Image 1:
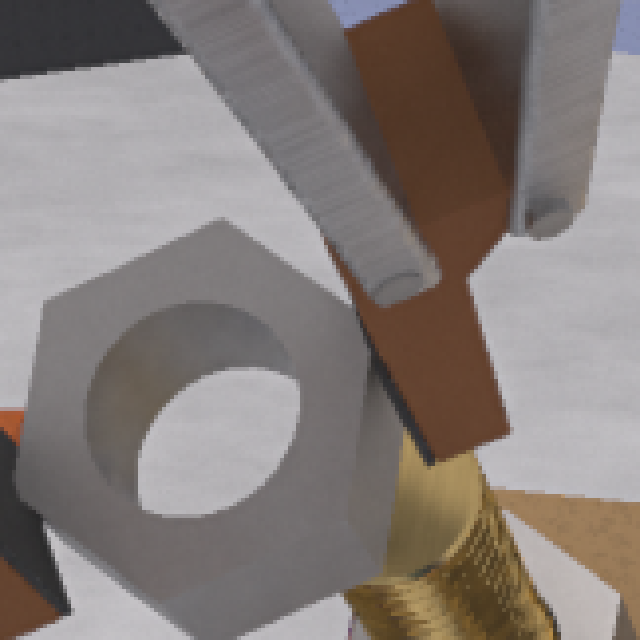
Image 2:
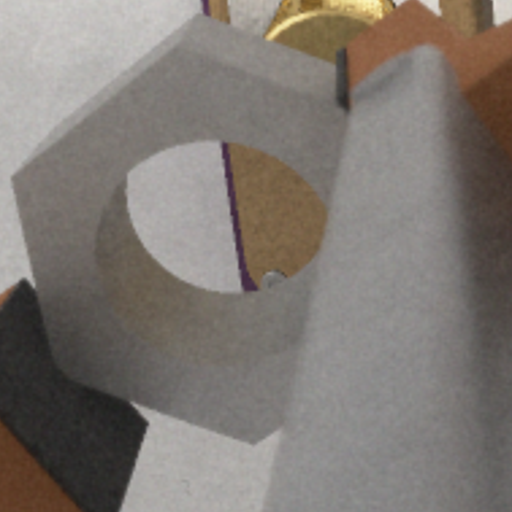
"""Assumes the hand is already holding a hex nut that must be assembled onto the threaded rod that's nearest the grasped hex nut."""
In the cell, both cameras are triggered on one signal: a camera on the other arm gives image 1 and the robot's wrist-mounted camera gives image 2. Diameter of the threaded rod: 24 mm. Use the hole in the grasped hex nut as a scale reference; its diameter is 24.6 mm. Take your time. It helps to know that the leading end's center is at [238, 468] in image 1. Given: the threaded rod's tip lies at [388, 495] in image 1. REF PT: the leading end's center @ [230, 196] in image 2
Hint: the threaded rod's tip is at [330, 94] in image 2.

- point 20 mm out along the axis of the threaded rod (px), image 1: [352, 431]
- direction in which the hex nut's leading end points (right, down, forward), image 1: [0.22, 0.16, 0.96]
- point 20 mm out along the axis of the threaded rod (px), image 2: [326, 123]
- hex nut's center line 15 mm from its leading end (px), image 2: [220, 239]
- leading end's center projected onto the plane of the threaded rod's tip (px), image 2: [247, 154]
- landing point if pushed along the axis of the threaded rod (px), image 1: [285, 537]
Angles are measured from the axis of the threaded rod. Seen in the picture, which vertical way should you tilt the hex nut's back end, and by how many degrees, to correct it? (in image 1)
Up, 3°
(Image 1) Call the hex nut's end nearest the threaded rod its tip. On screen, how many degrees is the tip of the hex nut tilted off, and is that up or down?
3°, up
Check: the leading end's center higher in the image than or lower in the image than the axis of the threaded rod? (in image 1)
lower
